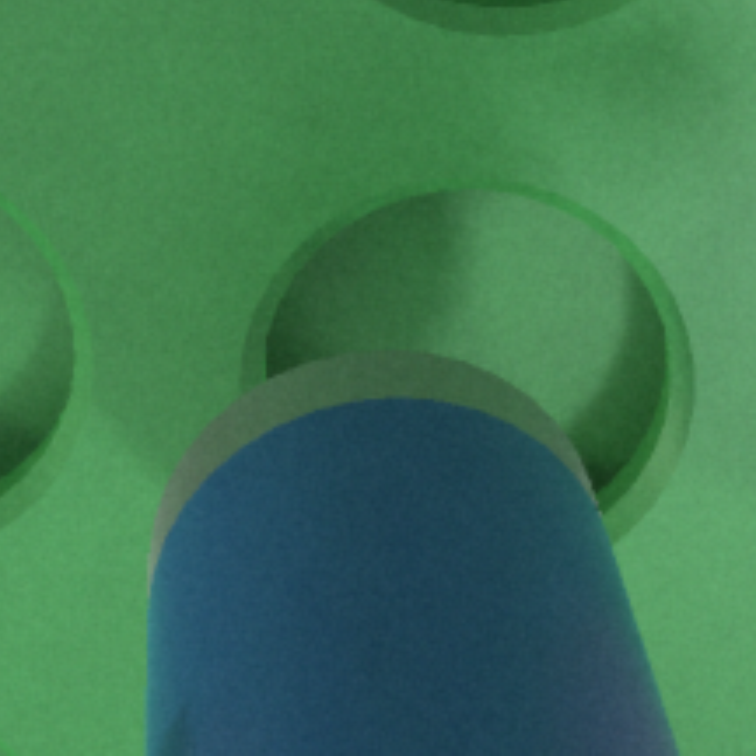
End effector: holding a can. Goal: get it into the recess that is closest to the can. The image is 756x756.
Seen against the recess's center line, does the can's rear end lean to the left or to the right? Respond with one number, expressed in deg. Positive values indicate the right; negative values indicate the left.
6
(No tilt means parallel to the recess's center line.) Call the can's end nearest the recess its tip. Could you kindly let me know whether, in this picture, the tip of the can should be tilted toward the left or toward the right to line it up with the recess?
The tip should be tilted toward the right.
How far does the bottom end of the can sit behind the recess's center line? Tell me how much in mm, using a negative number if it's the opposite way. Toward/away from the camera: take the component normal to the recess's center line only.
2.2
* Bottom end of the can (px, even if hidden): (374, 538)
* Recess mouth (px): (467, 390)
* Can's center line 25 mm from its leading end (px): (404, 738)
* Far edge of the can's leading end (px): (373, 707)
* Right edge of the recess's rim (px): (673, 391)
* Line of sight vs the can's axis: 34 degrees
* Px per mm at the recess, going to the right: 10.8
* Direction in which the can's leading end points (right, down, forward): [-0.11, -0.26, 0.96]
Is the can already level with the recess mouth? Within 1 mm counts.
No
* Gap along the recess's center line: 21.3 mm
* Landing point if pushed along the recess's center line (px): (379, 412)
